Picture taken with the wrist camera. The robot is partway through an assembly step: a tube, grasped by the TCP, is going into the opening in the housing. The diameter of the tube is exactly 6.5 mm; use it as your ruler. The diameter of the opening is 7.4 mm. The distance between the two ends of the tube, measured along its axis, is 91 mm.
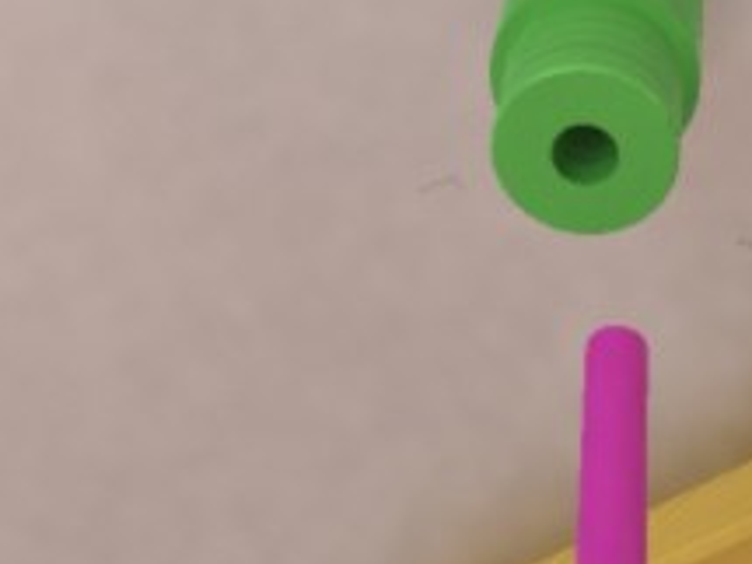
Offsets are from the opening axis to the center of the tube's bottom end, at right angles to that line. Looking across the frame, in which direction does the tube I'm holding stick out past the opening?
To the right.
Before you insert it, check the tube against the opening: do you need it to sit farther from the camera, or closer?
Closer
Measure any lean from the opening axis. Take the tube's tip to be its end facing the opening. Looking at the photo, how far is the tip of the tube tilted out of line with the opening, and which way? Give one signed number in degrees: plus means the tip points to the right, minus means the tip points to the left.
-2.6°
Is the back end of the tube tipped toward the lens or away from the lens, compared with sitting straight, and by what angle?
Away from the lens, 6.4°
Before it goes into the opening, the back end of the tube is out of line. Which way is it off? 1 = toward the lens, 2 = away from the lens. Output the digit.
2
